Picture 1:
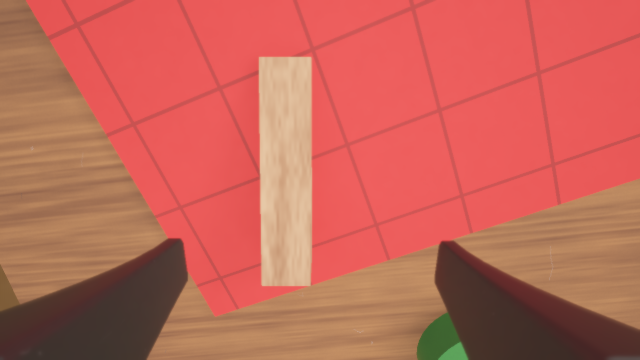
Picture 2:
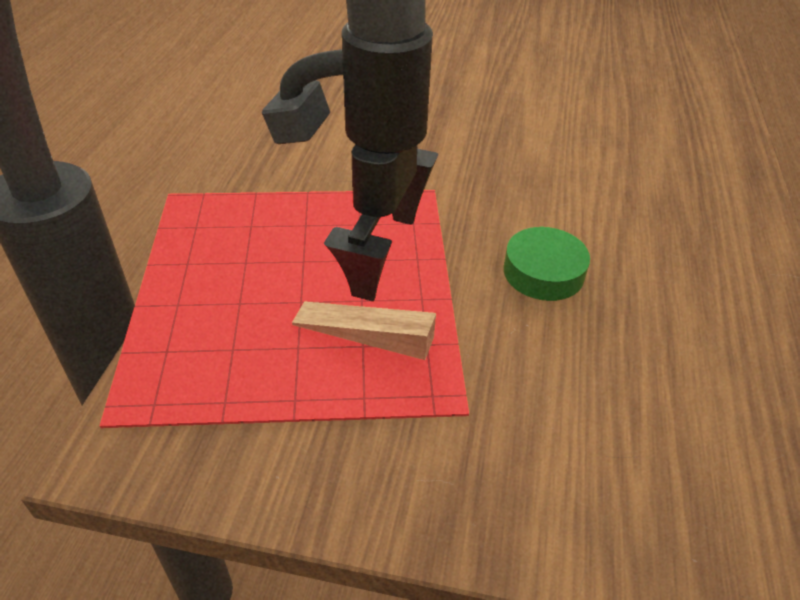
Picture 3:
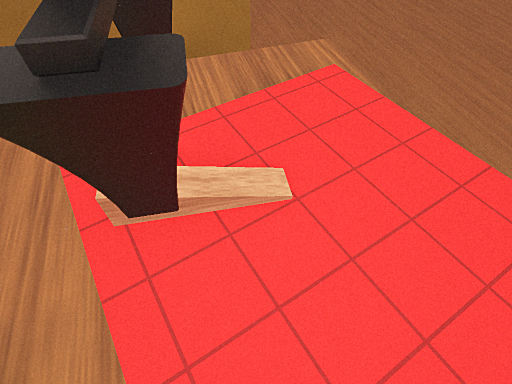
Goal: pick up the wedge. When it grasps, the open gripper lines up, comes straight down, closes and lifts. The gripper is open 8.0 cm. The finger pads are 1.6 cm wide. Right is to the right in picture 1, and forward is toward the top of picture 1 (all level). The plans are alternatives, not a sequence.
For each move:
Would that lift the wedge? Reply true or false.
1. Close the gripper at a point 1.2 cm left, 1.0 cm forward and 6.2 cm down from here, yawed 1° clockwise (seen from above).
true
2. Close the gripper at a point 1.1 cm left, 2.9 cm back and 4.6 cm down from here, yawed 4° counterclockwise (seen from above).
true
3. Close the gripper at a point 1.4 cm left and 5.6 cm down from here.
true
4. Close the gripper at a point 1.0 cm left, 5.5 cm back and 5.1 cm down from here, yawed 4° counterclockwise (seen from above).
false
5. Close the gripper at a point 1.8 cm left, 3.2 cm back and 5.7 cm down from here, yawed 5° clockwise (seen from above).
true
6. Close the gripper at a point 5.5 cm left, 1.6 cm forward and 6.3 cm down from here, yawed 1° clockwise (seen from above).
false
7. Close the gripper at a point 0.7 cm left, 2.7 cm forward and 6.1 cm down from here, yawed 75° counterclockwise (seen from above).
false
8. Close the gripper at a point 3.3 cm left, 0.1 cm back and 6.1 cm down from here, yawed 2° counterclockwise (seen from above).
true
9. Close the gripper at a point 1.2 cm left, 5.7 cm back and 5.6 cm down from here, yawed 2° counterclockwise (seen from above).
false
